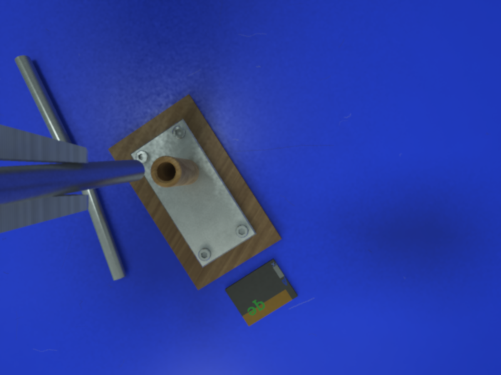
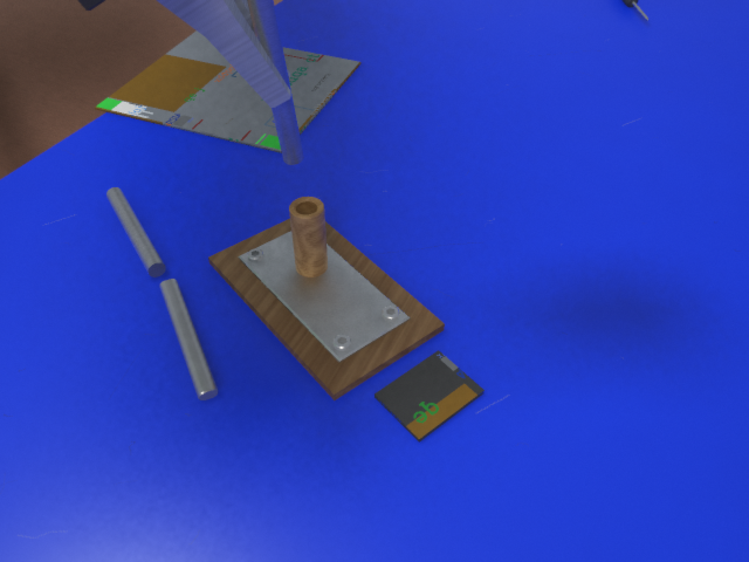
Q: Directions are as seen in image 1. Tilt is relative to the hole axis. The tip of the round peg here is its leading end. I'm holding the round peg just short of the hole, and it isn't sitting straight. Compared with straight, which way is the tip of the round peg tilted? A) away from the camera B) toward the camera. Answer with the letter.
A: B

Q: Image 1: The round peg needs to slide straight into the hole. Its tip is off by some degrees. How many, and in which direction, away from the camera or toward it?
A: 5 degrees, toward the camera.

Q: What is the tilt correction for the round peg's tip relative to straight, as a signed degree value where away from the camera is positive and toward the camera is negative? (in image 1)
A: +5°

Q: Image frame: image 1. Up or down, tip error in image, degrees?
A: Up 4°

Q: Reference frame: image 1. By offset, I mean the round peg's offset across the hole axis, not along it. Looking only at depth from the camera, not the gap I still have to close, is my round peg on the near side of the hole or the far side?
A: It's on the far side.
